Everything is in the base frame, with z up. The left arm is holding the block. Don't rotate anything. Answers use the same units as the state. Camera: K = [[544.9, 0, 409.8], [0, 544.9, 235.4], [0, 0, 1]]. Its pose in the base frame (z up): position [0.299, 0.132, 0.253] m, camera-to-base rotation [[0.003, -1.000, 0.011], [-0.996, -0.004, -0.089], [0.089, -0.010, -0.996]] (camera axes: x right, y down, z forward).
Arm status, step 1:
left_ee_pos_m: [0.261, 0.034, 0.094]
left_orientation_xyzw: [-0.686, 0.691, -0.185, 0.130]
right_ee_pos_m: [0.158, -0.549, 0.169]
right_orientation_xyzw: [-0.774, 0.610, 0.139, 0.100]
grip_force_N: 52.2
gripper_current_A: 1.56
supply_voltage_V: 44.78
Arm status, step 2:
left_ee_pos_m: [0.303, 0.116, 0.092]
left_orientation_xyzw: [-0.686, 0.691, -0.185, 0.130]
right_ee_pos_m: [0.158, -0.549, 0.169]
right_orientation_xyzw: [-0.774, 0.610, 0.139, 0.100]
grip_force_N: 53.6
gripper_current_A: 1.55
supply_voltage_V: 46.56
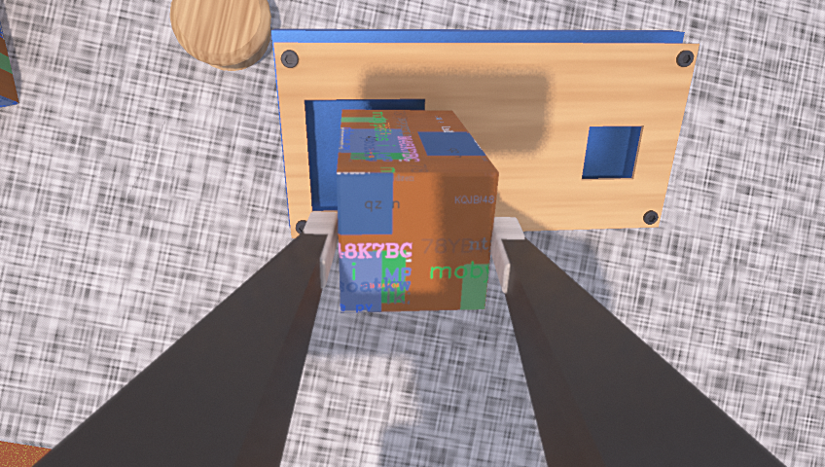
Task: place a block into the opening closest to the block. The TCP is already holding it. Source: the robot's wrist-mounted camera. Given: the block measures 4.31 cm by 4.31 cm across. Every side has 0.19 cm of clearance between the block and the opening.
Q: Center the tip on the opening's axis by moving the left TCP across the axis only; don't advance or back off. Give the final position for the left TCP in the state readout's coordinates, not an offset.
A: [0.304, 0.128, 0.093]
